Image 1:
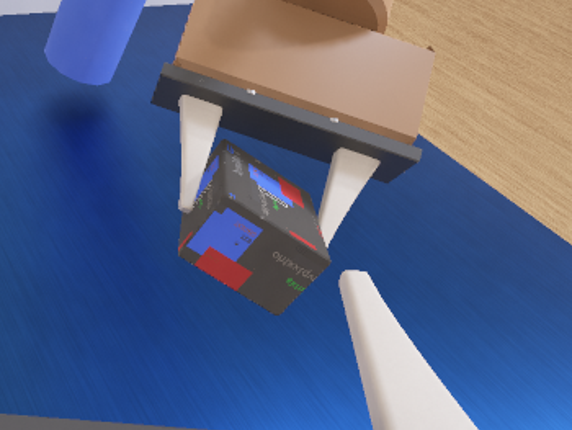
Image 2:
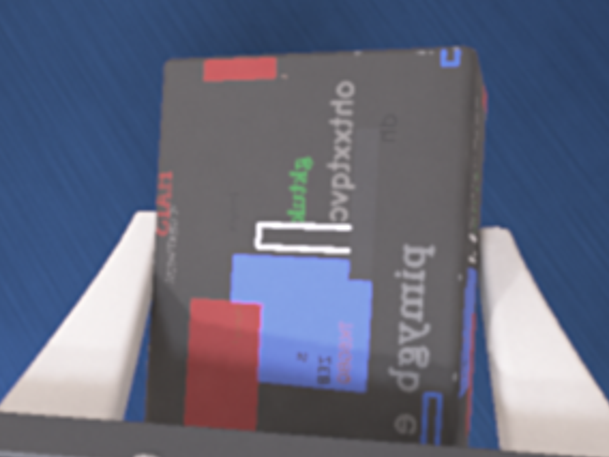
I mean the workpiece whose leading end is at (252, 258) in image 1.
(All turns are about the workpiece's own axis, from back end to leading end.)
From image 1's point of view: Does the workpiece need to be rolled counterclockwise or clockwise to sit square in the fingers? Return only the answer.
Counterclockwise
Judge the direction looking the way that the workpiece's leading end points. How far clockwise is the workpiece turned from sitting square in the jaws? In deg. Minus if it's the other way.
-14
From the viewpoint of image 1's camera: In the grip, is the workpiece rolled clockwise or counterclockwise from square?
Clockwise
